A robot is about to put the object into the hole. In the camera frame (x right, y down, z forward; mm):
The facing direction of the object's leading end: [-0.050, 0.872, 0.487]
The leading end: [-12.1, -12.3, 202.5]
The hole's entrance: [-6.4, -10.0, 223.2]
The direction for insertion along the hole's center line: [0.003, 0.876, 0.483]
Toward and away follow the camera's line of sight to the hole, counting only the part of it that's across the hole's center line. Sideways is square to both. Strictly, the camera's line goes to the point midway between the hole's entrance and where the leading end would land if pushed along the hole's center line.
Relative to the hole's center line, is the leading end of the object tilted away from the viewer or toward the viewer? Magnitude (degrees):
0°

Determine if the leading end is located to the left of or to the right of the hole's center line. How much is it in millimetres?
Left, 6.5 mm

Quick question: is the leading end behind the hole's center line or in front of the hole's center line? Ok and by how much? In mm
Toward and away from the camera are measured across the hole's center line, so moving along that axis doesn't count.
In front, 16.7 mm

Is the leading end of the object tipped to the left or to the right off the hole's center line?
Left
